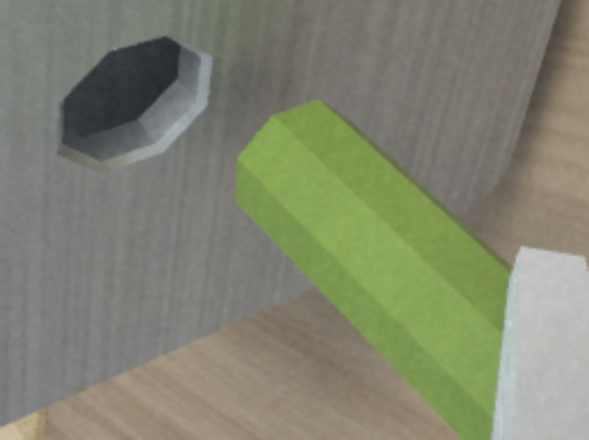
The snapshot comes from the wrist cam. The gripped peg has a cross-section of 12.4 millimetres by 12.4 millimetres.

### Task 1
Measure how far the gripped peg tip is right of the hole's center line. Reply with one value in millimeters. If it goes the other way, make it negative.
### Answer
7.7
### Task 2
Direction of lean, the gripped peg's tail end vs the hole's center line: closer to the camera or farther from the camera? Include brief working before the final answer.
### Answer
Tip at [289, 155]
30 mm back along its center line: [487, 347]
If it were straight, that would be at [478, 375]
The difference has a component of 12.8 px closer to the camera
At about 4.57 px/mm, that's 12.8 / 4.57 = 2.8 mm
Its tail end leans asin(2.8 / 30) = 5° that way, so its tip points farther from the camera
Answer: Closer
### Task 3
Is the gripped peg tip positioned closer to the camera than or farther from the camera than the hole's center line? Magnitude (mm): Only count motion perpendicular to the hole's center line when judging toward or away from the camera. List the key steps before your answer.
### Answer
Tip at [289, 155], hole at [137, 104]
Gap along the axis ≈ 5.8 mm
Pushed straight in, it lands at [257, 118]
Its miss has a component of 84.9 px farther from the camera
Scale that way ≈ 6.55 px/mm
Offset = 84.9 / 6.55 = 13.0 mm
Answer: 13.0 mm farther
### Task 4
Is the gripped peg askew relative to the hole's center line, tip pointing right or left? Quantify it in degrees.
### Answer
4° left
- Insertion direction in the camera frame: [-0.64, -0.58, 0.50]
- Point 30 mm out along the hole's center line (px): [322, 337]
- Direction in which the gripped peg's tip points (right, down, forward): [-0.67, -0.49, 0.56]
